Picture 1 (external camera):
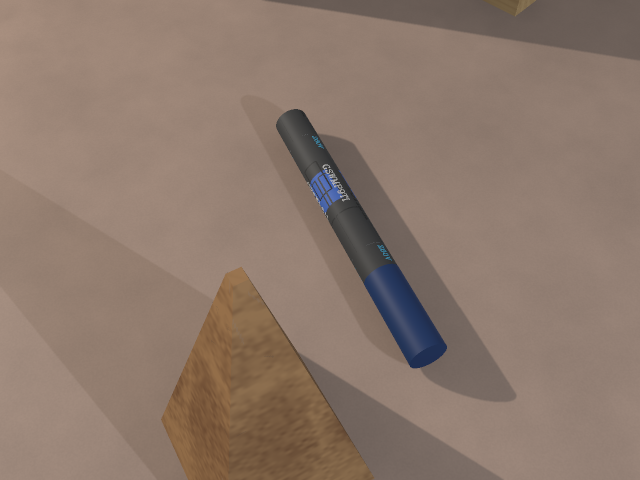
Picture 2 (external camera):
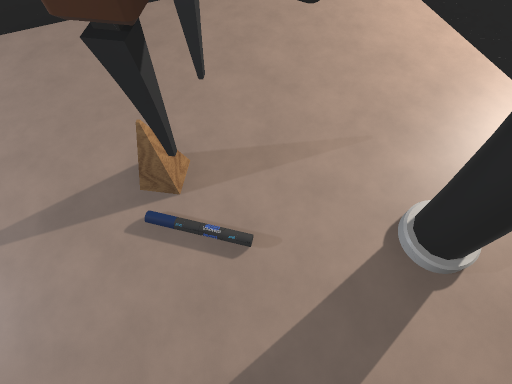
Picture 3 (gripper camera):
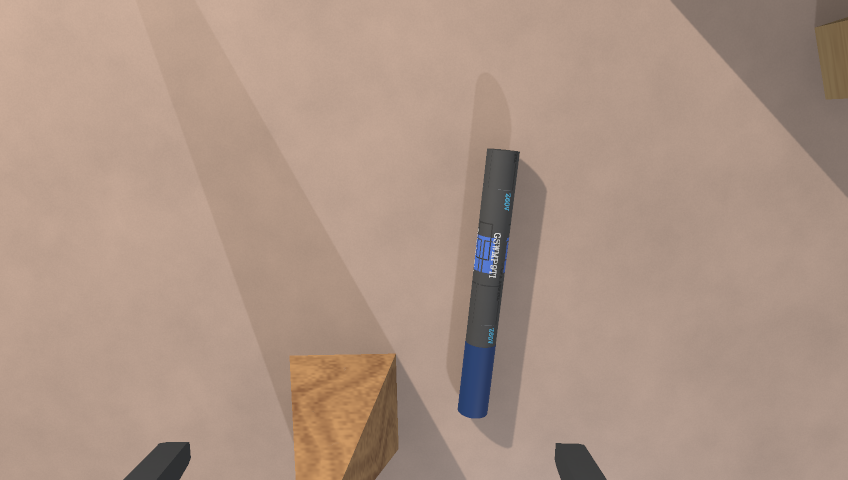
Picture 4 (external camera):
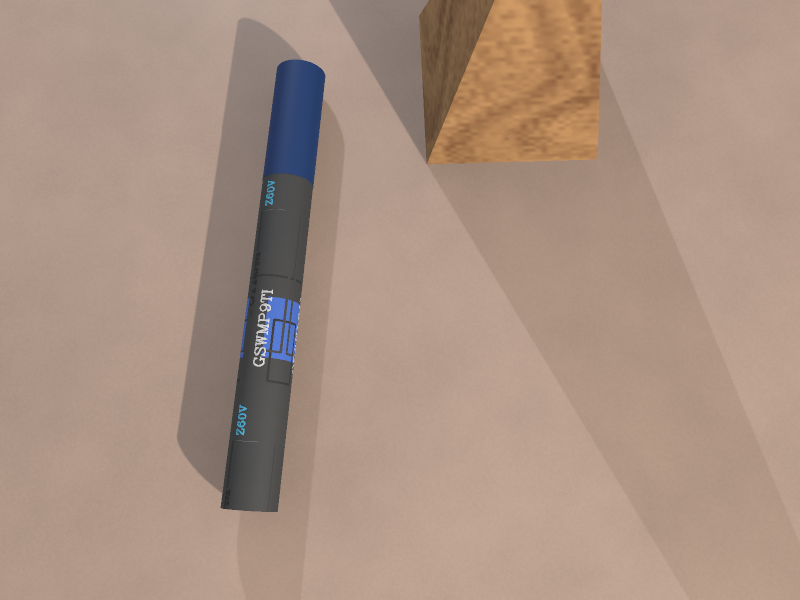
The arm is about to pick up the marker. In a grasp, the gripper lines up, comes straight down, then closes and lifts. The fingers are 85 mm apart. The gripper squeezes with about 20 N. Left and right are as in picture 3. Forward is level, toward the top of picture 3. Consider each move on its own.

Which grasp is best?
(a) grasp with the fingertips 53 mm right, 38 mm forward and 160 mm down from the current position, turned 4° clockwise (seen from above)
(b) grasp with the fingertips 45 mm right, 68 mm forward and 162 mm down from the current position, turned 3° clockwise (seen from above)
(a)

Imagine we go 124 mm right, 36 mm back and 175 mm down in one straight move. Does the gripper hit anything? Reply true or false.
true

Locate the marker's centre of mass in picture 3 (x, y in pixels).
(487, 287)

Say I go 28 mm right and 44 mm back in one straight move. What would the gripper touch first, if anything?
Nothing

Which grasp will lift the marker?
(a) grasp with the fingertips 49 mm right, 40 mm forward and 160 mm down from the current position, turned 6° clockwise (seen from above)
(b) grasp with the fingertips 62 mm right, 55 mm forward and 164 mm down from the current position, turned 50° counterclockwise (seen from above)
(a)

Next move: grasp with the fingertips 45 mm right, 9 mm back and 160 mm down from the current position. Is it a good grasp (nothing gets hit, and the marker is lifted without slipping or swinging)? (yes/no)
yes

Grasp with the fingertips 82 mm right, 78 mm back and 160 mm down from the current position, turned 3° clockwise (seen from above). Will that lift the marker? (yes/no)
no

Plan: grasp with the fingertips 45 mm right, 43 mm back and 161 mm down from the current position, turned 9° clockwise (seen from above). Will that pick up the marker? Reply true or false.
true

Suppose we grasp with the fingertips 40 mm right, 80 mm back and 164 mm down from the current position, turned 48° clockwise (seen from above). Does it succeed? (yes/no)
no

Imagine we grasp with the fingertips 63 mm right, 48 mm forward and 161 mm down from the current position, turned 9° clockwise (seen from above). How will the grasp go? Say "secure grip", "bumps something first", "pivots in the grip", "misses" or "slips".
secure grip

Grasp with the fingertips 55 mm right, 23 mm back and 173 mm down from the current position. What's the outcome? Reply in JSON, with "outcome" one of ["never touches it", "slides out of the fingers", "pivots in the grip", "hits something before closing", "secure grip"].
{"outcome": "hits something before closing"}
